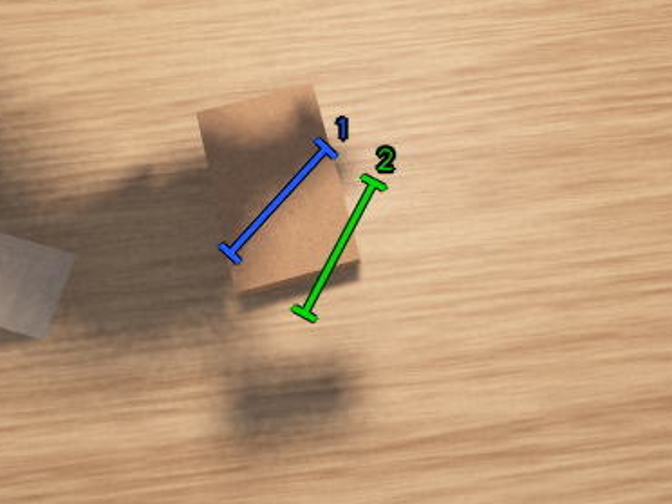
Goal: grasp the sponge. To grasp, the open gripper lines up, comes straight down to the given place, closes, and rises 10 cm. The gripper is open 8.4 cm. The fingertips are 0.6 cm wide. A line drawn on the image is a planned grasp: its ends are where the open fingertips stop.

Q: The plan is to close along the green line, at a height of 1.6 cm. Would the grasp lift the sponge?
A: No.
